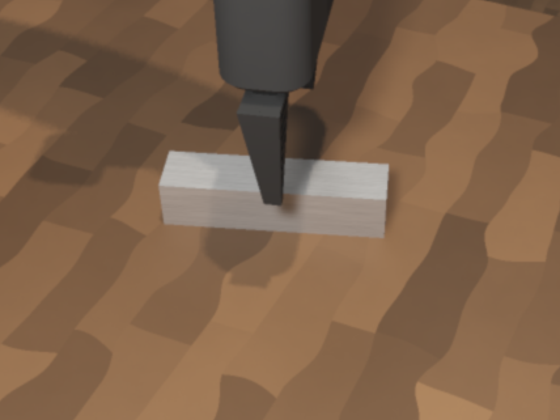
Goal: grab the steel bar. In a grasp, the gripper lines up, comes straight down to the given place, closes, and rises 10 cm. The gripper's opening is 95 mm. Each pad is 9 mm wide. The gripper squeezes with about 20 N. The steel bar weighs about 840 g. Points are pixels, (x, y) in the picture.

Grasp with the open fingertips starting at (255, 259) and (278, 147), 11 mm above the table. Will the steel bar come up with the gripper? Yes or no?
Yes
